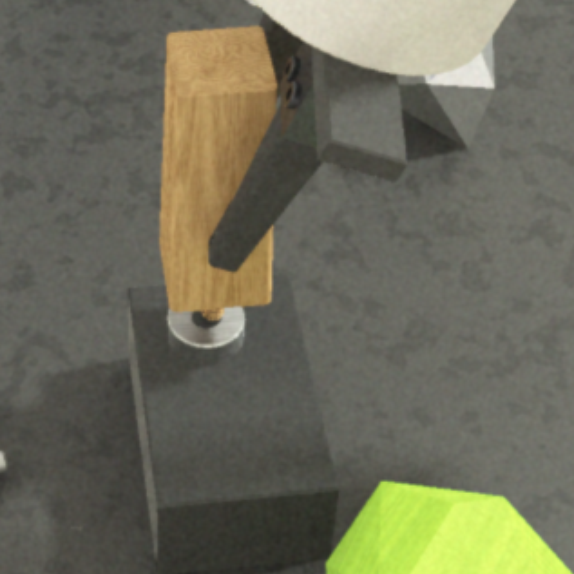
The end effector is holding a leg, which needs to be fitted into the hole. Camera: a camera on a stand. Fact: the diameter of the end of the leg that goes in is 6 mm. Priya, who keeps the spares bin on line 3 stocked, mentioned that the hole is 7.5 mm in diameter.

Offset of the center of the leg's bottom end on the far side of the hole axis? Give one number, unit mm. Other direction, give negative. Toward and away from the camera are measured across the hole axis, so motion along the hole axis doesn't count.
1.5
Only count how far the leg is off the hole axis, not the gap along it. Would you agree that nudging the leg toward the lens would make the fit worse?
No
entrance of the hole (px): (206, 316)
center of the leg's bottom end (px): (212, 311)
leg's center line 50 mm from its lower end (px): (217, 175)
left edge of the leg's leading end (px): (201, 311)
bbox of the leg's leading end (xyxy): [201, 303, 224, 320]
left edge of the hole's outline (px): (191, 316)
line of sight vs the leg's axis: 40.3°
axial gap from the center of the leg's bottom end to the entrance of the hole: 0.2 mm
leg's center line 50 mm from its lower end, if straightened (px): (217, 174)
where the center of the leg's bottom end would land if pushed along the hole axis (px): (212, 312)
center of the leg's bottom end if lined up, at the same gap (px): (206, 316)
